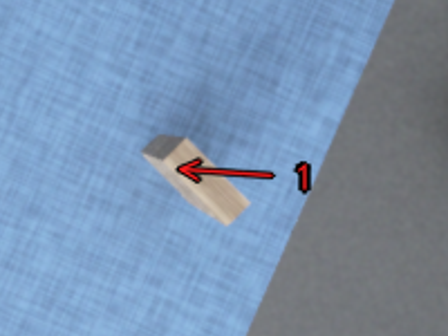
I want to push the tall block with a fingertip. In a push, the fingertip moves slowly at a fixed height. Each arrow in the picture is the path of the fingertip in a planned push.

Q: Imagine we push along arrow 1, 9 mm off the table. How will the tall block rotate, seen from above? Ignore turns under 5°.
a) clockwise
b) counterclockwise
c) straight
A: a
